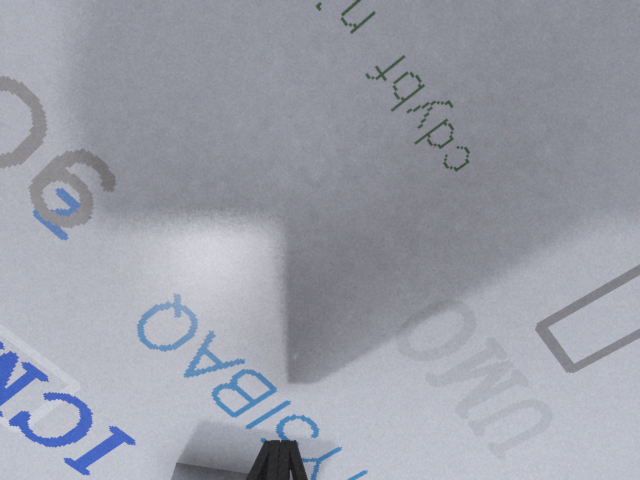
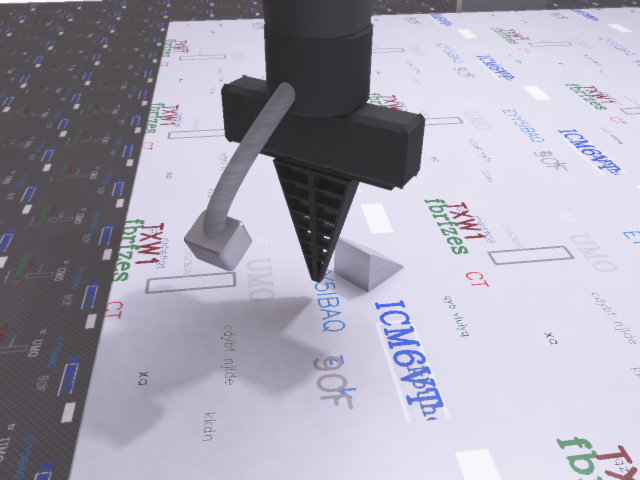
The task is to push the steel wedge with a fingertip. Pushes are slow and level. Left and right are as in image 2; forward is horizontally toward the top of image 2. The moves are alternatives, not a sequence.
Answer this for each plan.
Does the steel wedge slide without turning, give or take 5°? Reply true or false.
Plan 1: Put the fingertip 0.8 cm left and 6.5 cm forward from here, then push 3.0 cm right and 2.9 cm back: false
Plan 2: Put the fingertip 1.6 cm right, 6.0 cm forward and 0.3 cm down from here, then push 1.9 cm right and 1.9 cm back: true
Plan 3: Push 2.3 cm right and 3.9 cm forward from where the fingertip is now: false
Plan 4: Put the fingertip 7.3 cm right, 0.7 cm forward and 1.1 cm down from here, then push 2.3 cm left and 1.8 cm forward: true
